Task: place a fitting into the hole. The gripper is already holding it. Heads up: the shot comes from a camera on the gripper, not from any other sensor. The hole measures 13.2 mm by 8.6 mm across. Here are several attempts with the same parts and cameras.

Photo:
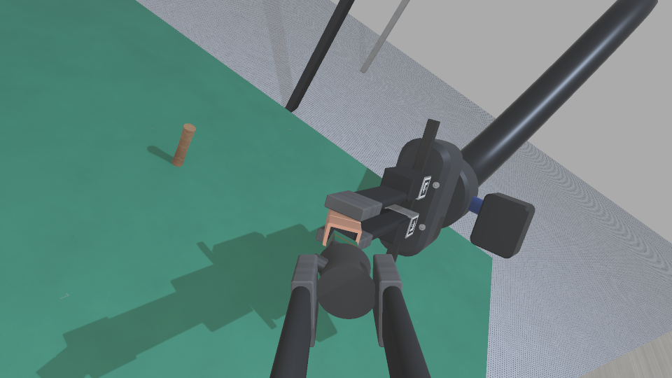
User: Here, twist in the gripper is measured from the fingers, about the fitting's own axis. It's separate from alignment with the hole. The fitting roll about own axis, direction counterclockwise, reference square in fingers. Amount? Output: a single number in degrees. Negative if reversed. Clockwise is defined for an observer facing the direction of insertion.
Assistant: -30
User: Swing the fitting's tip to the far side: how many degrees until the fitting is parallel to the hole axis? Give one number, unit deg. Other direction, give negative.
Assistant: 0
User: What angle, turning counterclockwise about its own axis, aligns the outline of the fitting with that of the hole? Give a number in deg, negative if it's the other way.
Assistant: 15
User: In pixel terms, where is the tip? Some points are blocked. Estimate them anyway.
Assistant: (341, 242)

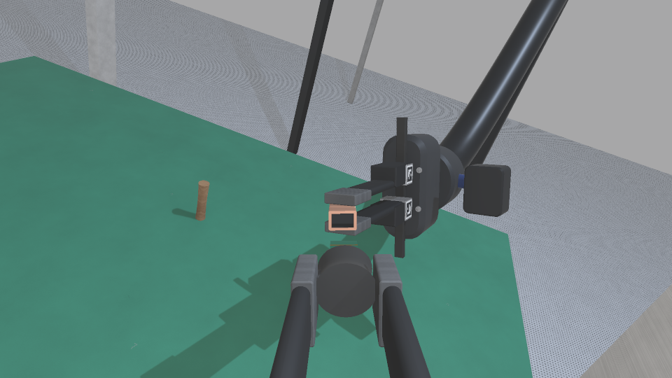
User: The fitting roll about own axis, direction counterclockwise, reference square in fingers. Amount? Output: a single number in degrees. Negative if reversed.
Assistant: 0
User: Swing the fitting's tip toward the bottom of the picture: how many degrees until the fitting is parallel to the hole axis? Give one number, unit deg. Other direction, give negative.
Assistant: 0
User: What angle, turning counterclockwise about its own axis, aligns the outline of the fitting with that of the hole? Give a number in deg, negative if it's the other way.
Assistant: 0
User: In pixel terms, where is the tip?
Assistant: (343, 248)

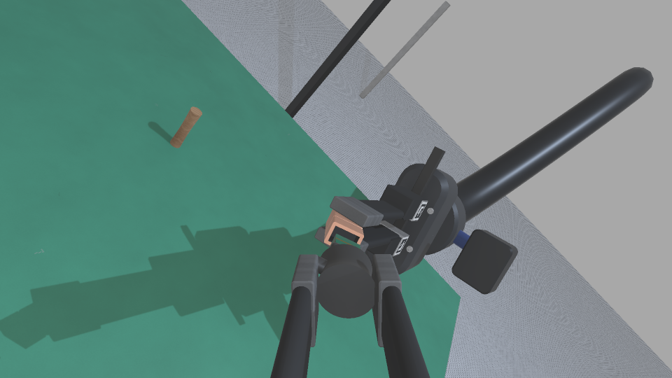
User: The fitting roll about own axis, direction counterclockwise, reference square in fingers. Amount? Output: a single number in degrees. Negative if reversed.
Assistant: -27
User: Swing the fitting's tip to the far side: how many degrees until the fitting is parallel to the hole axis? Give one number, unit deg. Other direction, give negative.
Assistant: 0
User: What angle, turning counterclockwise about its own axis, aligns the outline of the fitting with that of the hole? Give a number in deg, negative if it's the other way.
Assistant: 0
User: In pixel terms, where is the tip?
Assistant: (344, 245)

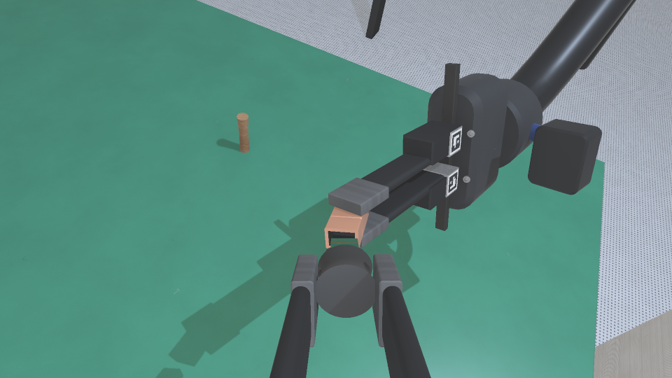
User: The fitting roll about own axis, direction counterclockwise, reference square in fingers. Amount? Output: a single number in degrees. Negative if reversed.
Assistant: -1
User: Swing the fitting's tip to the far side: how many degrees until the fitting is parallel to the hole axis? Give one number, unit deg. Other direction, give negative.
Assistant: -19
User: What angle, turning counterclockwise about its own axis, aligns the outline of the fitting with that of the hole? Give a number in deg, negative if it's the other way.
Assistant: 2
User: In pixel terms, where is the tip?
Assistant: (344, 245)

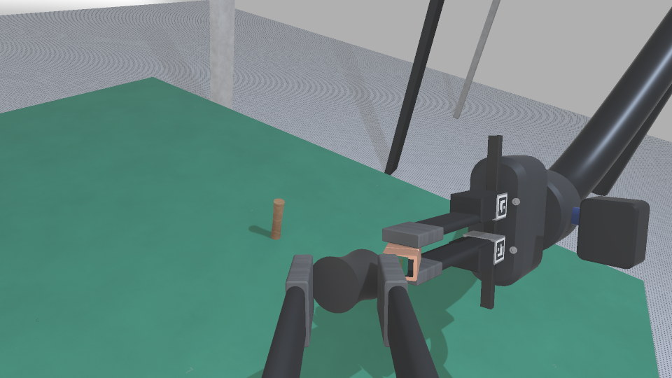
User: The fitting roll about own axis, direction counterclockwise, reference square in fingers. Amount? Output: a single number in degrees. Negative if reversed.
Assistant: -3
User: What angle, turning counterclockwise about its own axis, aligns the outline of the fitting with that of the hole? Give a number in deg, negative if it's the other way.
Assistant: 0
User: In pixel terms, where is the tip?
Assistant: (395, 263)

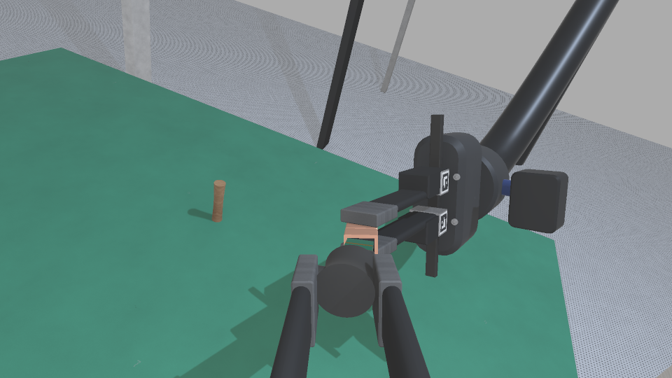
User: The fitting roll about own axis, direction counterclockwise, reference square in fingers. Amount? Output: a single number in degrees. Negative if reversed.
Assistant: -5
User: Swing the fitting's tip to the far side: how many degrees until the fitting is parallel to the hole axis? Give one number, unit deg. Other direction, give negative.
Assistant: 0
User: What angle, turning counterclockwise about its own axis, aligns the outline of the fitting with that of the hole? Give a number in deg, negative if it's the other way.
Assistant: 5
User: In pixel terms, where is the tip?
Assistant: (360, 247)

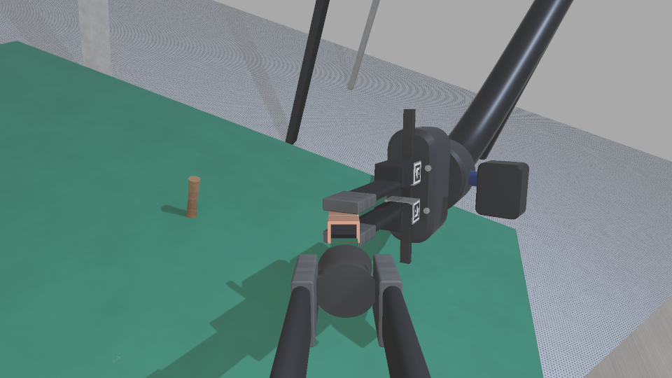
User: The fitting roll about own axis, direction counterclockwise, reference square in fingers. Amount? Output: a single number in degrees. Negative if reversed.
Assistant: 0
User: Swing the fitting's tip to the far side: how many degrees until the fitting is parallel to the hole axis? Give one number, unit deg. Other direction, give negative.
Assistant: 0
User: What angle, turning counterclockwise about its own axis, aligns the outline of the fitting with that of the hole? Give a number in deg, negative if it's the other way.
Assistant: 0
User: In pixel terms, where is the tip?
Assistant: (344, 245)

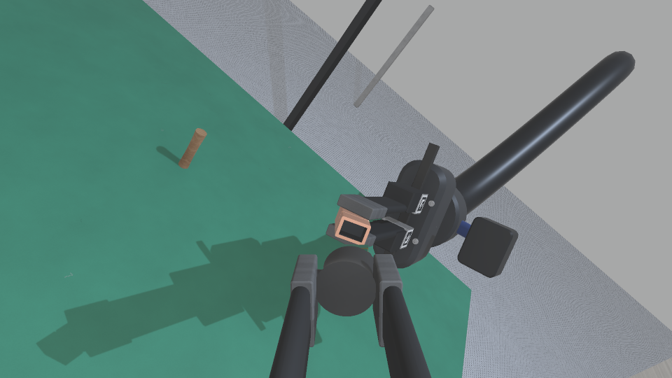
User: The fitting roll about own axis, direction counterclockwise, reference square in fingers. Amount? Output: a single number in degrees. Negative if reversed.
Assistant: 1
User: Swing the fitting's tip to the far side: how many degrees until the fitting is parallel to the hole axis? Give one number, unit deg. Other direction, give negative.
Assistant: -4
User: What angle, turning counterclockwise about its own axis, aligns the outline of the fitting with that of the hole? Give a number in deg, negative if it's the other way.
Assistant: -22
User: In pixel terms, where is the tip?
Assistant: (355, 252)
